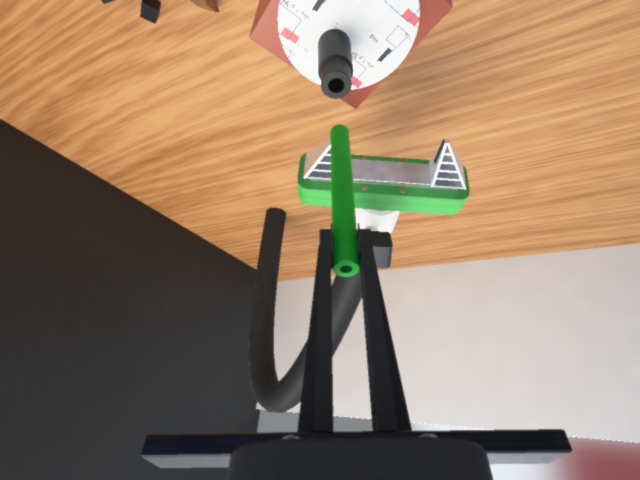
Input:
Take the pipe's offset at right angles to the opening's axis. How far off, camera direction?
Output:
4.8 mm too close to the camera.
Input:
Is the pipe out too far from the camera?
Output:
No
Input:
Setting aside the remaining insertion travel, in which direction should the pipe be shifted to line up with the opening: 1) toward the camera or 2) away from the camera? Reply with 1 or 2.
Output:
2
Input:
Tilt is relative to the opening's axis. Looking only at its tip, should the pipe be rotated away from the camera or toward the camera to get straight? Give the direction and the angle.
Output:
Toward the camera, 7°
